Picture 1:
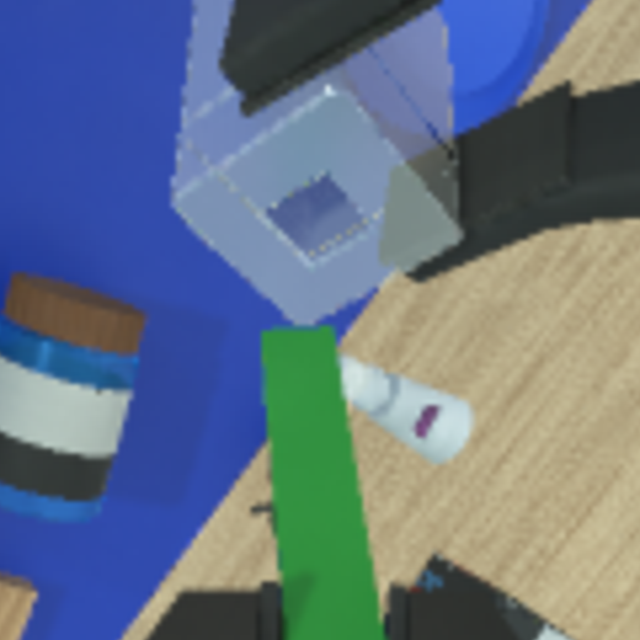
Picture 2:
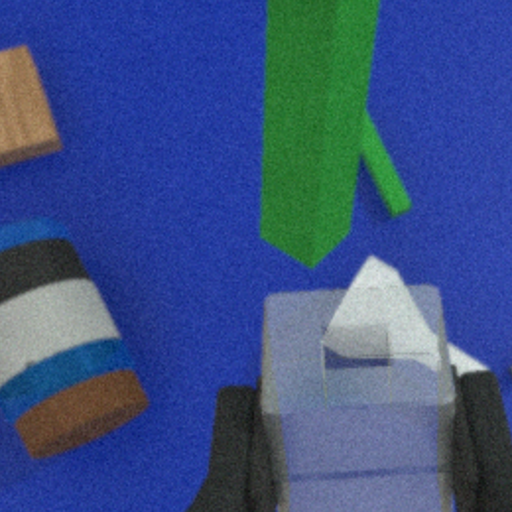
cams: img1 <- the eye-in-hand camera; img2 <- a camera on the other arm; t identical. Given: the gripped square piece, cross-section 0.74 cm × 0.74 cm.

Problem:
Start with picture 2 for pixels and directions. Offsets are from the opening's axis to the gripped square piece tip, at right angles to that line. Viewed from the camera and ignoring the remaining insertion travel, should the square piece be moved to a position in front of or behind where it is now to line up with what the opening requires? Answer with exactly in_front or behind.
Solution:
in_front
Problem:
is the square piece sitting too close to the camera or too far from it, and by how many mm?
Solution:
too far from the camera, 6.3 mm
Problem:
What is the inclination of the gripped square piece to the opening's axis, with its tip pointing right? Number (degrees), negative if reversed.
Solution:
-7
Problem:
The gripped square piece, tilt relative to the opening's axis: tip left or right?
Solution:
Left
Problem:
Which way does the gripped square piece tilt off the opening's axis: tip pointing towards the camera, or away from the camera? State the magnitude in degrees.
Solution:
13 deg away
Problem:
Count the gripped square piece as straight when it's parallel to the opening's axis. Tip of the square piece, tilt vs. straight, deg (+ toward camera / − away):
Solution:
-13°
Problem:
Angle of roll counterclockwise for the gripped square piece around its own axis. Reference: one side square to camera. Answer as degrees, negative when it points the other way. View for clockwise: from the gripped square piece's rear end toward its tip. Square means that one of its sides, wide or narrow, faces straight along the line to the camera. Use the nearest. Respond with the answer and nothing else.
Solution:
-33
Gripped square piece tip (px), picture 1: (298, 359)
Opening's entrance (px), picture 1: (317, 222)
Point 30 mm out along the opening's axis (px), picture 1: (312, 453)
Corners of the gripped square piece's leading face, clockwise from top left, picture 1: (260, 329), (333, 325), (333, 387), (264, 391)
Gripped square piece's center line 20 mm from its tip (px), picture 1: (312, 481)
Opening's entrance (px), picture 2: (355, 343)
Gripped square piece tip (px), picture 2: (305, 235)
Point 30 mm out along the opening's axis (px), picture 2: (340, 112)
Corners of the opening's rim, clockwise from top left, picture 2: (321, 324), (386, 320), (390, 363), (322, 367)
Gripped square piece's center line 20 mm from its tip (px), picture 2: (316, 96)
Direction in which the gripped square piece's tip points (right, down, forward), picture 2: [-0.14, 0.52, 0.84]
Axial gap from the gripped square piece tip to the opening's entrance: 11.5 mm
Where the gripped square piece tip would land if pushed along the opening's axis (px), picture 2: (312, 313)
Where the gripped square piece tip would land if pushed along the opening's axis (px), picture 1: (300, 280)
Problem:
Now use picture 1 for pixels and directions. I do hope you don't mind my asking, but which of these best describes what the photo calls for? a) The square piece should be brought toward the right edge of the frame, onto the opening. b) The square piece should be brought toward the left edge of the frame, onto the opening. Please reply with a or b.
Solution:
a
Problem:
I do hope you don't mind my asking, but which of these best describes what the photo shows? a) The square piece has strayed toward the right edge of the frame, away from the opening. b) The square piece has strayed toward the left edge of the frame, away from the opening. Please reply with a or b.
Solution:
b
